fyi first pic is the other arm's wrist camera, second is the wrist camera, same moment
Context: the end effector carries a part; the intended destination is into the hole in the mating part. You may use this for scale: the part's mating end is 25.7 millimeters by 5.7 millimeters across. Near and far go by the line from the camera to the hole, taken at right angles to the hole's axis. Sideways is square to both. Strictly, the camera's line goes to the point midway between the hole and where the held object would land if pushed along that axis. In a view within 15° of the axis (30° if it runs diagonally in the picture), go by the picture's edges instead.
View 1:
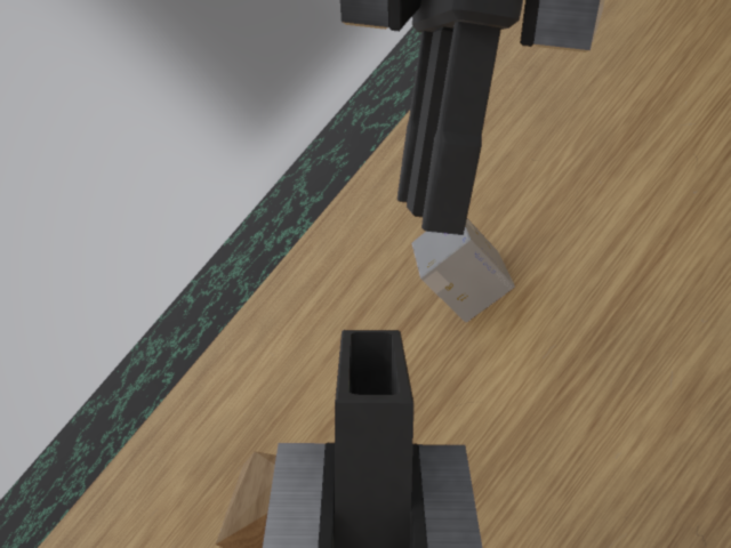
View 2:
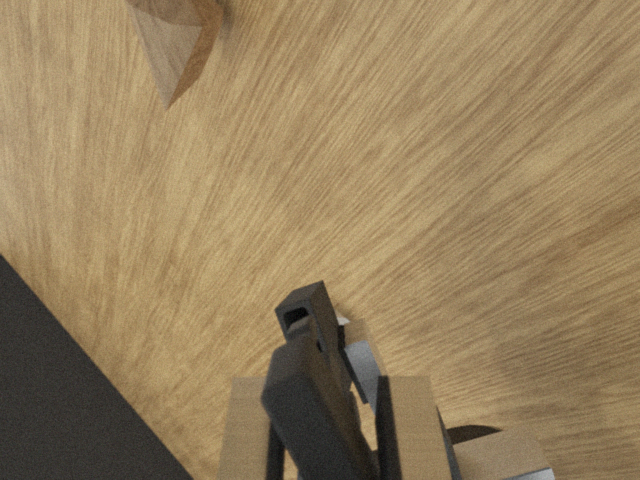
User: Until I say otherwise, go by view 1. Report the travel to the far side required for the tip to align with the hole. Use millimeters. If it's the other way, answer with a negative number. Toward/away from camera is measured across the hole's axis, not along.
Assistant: -3.3
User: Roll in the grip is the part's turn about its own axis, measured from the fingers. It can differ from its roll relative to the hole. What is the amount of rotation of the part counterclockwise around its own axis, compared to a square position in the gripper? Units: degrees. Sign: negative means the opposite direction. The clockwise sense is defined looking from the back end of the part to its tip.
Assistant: +27.0
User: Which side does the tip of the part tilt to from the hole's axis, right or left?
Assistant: Left
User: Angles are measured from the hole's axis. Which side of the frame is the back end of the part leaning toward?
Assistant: Right
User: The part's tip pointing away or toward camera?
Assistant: away
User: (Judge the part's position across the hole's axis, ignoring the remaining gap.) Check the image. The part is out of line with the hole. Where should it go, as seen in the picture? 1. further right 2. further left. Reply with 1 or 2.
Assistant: 2
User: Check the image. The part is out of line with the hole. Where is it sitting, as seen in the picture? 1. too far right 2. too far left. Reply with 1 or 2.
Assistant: 1
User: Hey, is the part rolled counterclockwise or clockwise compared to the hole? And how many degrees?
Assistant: 6.9° counterclockwise
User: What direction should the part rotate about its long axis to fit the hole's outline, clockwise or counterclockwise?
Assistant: Clockwise
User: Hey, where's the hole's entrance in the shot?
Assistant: (372, 359)
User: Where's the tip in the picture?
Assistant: (426, 215)
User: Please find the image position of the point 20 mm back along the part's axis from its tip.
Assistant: (449, 79)
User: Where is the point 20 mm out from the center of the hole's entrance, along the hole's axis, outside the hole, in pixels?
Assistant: (374, 232)
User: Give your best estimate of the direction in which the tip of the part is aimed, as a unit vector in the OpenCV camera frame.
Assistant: [-0.13, 0.95, 0.28]
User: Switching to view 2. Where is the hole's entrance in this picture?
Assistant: (310, 355)
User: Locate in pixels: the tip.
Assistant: (323, 362)
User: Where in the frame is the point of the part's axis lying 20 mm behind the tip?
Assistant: (324, 395)
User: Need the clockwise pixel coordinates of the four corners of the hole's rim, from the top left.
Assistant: (281, 313), (305, 305), (339, 397), (315, 404)
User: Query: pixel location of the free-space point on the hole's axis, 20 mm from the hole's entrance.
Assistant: (298, 380)
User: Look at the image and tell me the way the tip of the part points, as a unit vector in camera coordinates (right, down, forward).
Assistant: [0.00, -0.11, 0.99]
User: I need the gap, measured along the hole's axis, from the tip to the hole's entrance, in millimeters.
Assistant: 22.3
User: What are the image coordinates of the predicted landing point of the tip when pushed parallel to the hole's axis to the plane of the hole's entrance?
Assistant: (334, 337)
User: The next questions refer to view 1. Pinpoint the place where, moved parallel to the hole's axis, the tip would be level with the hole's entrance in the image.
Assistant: (421, 353)
